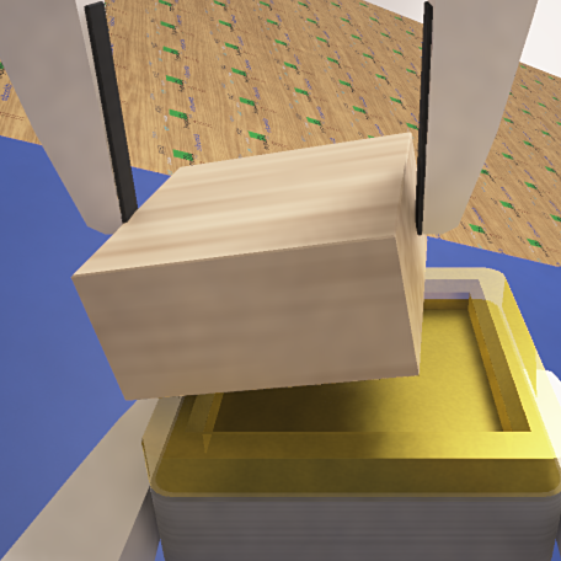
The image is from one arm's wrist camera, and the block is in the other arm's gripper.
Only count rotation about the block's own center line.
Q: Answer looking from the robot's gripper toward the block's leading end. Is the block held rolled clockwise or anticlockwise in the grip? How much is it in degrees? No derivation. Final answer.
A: Clockwise, 6°
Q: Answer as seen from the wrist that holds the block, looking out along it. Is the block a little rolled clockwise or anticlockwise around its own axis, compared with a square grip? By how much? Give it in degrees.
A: Clockwise, 6°
